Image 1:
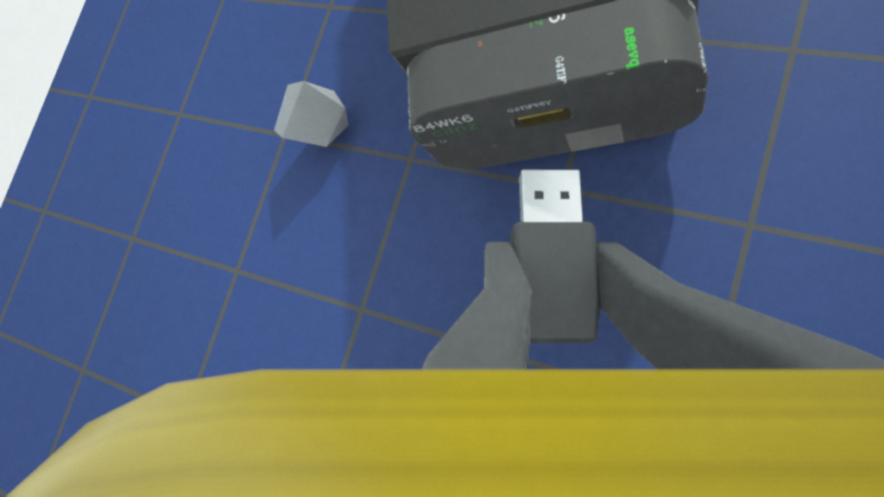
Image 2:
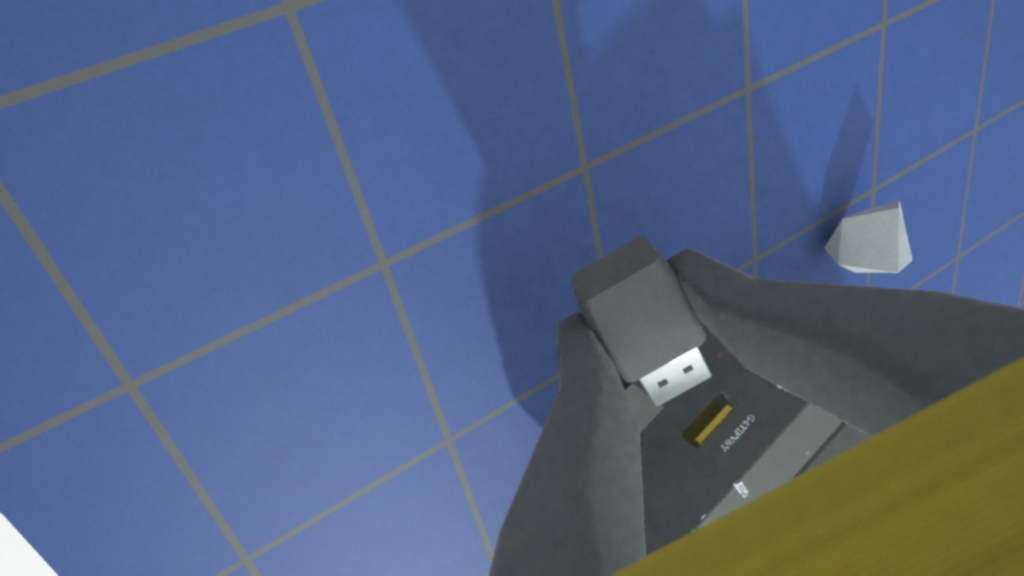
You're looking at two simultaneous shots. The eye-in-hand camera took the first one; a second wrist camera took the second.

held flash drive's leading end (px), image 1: (548, 173)
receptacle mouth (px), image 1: (541, 119)
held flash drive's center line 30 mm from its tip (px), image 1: (555, 314)
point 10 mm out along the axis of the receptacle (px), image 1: (545, 162)
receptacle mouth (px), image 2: (709, 419)
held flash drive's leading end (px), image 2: (679, 383)
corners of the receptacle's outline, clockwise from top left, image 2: (720, 390), (739, 403), (697, 449), (679, 435)
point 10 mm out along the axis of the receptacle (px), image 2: (691, 394)
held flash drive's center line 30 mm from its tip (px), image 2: (624, 287)
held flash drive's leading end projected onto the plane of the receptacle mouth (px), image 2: (699, 413)
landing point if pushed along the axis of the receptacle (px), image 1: (543, 123)
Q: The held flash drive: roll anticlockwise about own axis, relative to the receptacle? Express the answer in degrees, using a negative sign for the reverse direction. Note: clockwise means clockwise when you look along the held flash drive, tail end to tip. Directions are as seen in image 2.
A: -19.8
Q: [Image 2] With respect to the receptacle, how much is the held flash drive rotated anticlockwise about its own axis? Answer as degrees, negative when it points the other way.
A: -19.8
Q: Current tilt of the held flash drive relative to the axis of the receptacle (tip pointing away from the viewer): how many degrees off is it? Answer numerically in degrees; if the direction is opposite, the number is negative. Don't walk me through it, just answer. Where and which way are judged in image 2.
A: 1.1
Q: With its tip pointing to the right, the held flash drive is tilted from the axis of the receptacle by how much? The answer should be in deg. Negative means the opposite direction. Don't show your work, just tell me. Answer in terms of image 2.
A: -3.1
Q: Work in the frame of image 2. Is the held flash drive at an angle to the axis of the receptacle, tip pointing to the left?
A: yes
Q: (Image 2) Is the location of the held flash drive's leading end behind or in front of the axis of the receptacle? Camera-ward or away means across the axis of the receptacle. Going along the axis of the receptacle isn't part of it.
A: behind
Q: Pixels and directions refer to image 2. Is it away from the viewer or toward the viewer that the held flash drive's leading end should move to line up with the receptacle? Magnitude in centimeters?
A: toward, 0.24 cm
